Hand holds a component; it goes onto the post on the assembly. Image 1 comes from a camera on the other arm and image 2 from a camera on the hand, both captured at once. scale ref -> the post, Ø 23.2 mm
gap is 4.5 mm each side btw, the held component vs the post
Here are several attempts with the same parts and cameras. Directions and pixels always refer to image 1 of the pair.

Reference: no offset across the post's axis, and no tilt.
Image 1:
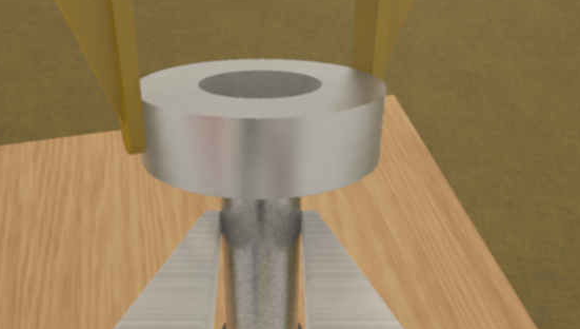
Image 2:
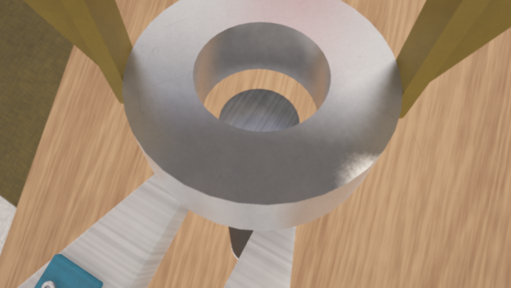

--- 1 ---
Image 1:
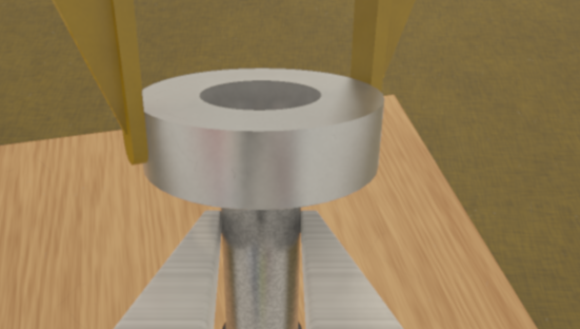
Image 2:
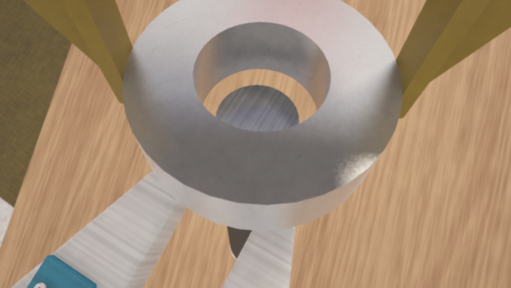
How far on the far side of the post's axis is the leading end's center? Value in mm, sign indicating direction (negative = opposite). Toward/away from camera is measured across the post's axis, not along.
+1.1
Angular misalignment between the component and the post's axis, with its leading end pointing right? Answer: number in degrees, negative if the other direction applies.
0
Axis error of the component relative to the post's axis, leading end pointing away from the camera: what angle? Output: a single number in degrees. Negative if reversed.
0
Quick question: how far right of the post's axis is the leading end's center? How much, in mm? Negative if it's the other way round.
+0.1

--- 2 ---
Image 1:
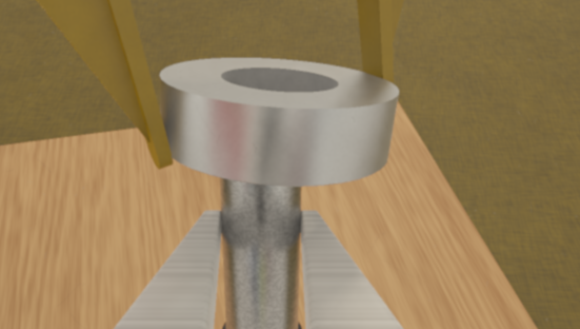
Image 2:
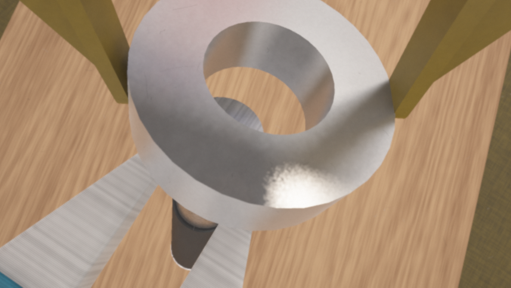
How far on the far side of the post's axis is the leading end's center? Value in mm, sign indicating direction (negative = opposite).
+7.8
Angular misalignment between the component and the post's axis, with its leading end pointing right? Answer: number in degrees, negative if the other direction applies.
-4
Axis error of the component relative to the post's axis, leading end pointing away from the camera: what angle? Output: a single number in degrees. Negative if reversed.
-1
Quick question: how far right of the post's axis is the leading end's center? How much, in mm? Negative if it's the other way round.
+4.0

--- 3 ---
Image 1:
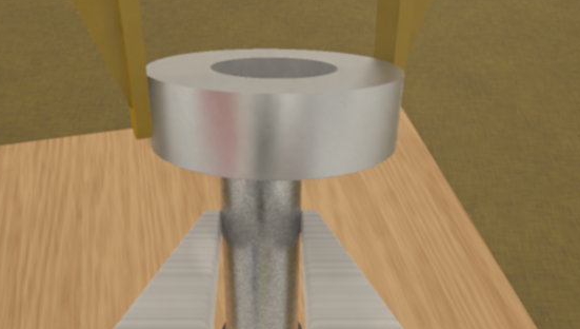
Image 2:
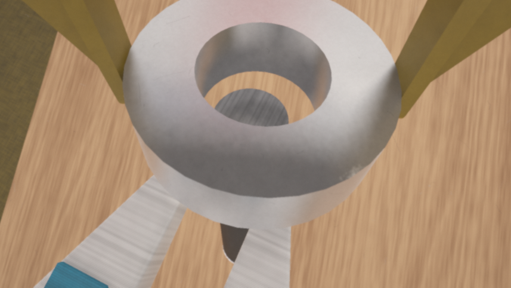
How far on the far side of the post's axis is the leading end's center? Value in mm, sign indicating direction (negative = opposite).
-3.0
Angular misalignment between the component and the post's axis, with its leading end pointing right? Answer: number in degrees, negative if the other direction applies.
-1
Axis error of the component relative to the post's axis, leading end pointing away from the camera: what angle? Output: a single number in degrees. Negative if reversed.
-2
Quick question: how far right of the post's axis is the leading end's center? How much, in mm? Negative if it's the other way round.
+3.4
